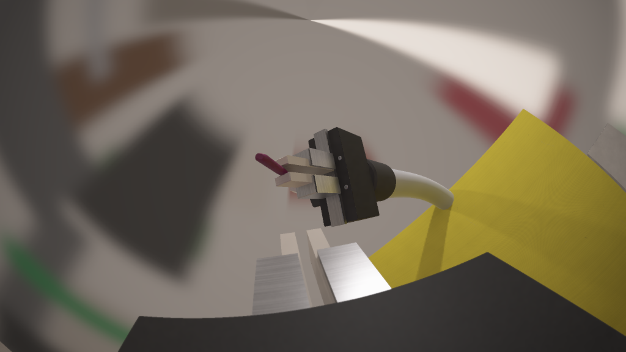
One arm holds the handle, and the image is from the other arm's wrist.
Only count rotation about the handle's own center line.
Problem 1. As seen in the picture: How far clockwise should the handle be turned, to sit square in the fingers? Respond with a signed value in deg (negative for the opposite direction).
-25
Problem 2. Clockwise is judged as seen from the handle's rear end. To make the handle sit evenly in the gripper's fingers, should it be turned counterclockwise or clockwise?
Clockwise
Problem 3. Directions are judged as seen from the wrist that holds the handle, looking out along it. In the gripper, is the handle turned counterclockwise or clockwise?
Counterclockwise
